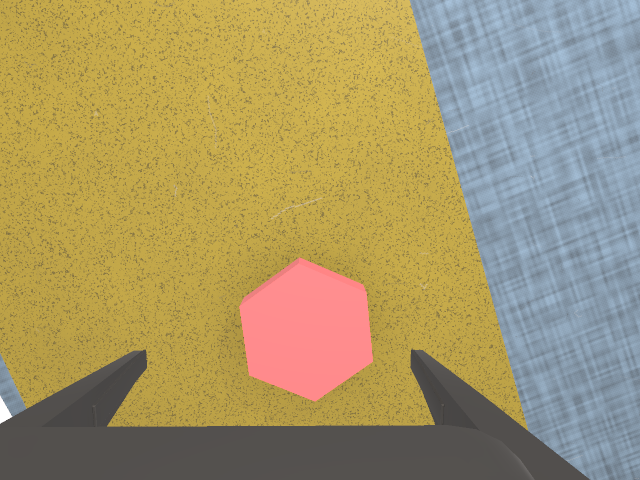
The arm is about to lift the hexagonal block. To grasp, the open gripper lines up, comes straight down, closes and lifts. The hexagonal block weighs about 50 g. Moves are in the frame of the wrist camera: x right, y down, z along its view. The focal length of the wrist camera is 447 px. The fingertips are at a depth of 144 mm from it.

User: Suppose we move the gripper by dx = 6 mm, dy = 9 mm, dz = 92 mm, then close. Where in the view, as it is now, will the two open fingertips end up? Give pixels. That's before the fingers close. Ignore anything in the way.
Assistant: (226, 328) and (387, 328)

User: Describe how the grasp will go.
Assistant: It's held firmly, and lifts cleanly.
